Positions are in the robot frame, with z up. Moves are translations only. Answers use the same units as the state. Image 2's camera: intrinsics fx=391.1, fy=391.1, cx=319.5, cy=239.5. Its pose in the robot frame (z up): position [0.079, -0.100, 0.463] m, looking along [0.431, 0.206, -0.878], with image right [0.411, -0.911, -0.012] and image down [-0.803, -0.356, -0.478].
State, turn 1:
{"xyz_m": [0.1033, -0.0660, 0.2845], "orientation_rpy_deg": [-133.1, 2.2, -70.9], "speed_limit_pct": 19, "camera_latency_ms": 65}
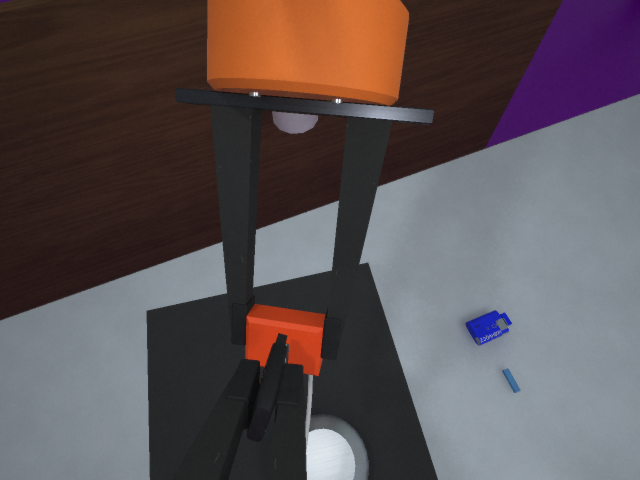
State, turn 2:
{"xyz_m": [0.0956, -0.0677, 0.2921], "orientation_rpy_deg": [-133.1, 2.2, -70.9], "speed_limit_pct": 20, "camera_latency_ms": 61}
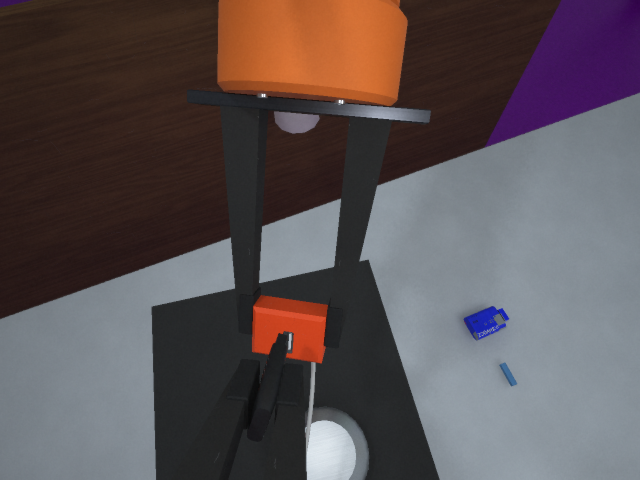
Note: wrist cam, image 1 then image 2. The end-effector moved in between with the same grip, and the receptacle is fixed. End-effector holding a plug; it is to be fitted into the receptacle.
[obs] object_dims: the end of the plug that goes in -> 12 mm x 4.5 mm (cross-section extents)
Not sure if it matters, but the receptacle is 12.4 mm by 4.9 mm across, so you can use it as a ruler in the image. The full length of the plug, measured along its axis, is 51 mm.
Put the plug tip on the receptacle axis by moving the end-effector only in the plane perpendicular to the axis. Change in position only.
[-0.0078, -0.0023, -0.0086]
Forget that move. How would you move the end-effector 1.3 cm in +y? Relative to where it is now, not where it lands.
[0.0000, 0.0130, 0.0000]
